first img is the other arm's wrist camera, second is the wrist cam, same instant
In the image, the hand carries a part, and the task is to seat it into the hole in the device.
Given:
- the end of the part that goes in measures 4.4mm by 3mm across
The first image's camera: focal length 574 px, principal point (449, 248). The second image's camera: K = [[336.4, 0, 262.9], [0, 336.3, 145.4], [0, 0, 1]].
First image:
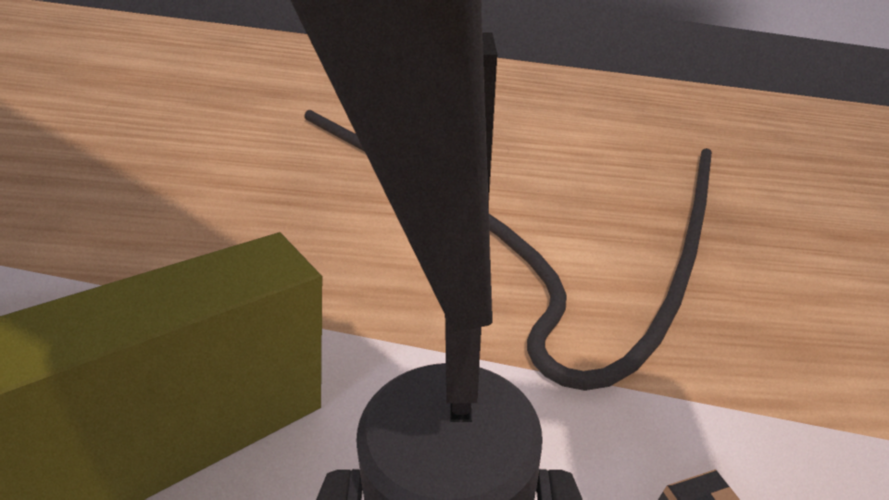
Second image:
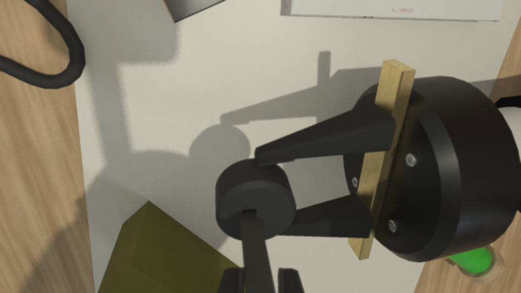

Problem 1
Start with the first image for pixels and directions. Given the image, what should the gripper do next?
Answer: It's lined up and straight, so push it straight in.
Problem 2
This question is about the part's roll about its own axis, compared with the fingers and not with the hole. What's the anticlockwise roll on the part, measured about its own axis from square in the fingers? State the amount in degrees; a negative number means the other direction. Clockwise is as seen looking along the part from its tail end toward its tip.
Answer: 0
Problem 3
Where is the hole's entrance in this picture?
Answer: (460, 409)
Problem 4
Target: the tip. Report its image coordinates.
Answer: (461, 408)
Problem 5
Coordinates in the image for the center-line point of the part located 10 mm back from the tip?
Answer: (461, 365)
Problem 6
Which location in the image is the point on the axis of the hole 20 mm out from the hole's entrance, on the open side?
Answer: (462, 318)
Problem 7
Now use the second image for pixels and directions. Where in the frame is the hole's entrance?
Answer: (249, 213)
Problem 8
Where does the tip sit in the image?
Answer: (249, 213)
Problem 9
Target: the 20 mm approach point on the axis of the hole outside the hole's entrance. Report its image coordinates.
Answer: (255, 257)
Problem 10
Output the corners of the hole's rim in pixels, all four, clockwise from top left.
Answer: (242, 210), (256, 209), (256, 216), (243, 217)
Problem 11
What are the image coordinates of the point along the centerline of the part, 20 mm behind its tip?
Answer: (255, 257)
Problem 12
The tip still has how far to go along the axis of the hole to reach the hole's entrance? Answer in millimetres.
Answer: 0 mm
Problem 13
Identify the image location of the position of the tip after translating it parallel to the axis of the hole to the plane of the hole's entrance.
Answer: (249, 213)
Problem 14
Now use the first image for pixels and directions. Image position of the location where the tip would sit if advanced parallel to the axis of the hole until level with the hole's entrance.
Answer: (461, 409)
